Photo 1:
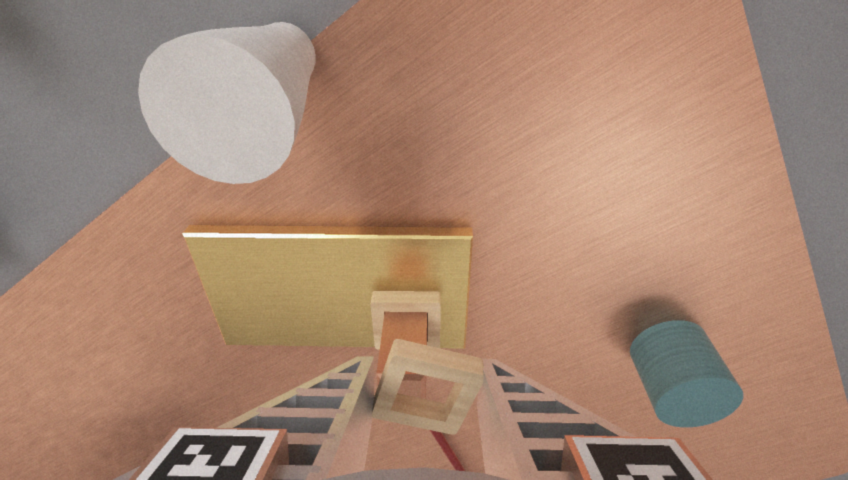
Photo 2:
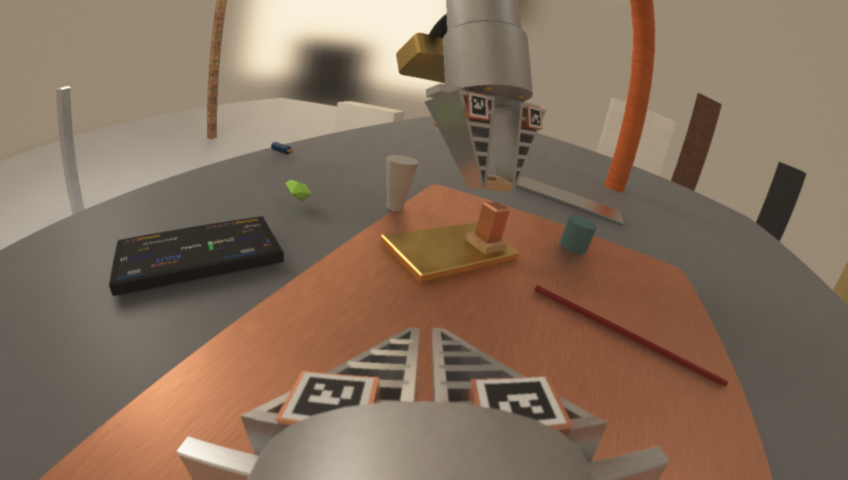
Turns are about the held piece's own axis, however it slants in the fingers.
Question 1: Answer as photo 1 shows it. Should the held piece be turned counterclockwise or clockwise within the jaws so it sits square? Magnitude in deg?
counterclockwise, 16°
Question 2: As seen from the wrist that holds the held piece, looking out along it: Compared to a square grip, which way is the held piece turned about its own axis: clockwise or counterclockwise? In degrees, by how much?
clockwise, 16°
